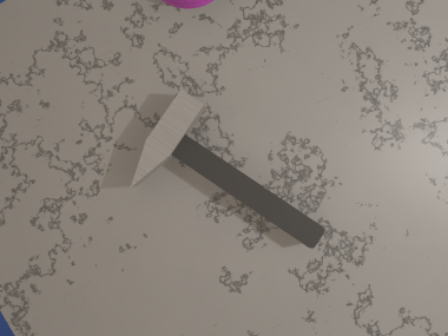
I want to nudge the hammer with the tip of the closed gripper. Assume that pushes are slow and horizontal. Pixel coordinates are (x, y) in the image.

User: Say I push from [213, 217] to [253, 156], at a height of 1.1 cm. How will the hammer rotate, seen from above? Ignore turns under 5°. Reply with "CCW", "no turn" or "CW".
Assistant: CCW

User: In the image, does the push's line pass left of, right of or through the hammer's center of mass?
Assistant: Right of it

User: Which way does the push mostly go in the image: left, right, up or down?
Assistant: up
